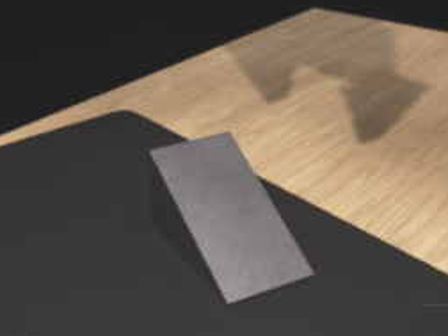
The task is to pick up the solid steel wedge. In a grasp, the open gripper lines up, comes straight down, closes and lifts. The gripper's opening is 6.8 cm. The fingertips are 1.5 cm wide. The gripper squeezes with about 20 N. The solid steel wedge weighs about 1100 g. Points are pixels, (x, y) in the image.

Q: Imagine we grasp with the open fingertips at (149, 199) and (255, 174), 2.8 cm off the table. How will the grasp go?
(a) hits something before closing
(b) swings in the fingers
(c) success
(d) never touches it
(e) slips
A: c
